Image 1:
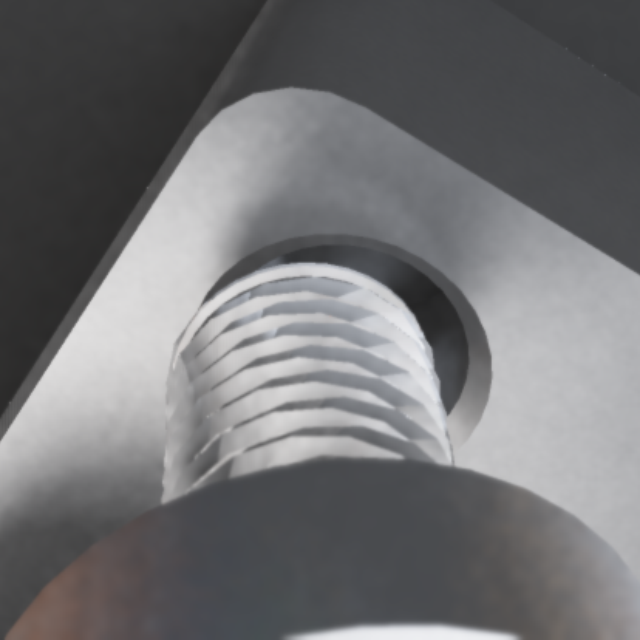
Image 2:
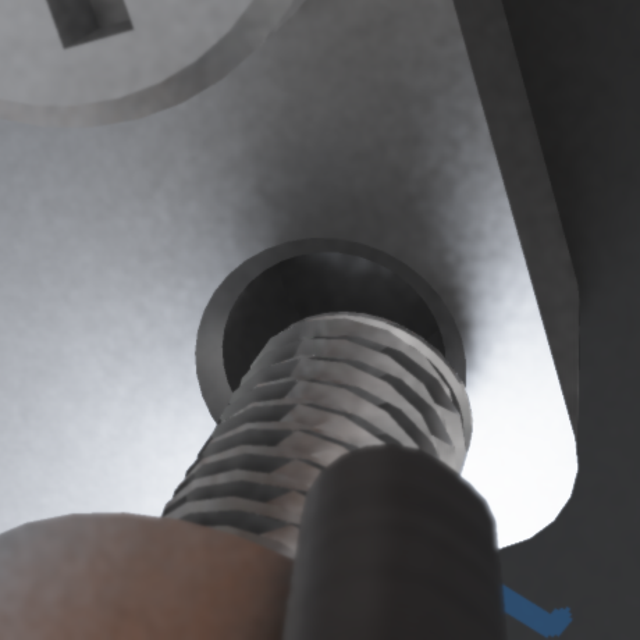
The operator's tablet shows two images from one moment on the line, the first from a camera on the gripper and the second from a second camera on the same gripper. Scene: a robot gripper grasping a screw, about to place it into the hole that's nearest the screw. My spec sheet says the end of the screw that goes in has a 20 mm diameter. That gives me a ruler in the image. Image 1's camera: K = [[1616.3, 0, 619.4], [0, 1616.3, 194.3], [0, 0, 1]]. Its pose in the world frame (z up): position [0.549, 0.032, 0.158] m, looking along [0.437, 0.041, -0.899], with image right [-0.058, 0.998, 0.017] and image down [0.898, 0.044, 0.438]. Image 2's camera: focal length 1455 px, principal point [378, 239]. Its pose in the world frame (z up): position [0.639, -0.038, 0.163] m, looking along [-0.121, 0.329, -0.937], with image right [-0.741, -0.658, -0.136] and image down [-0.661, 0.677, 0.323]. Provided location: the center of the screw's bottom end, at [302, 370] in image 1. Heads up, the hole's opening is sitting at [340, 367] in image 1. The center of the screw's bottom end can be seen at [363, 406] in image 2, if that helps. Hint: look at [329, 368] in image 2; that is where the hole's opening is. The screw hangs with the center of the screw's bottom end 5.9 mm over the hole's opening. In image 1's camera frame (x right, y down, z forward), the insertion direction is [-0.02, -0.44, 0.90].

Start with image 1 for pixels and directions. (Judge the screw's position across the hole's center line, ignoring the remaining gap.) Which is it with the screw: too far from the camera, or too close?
Too close to the camera, 2.8 mm.

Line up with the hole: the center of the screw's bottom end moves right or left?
Right

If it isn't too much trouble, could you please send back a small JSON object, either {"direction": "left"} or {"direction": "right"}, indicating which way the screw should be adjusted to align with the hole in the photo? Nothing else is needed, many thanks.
{"direction": "right"}

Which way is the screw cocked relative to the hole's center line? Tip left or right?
Left
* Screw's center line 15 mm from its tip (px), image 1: [313, 486]
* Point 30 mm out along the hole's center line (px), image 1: [276, 618]
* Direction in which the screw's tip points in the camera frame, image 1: [-0.22, -0.43, 0.87]
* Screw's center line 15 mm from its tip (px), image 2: [309, 517]
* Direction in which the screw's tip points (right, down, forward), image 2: [0.26, -0.46, 0.85]
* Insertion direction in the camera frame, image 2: [0.14, -0.32, 0.94]
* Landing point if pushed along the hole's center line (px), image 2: [372, 378]
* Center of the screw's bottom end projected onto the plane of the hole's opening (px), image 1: [314, 330]

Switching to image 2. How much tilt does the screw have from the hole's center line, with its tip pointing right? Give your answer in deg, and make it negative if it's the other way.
4

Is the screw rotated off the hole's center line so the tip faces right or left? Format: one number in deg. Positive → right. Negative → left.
4
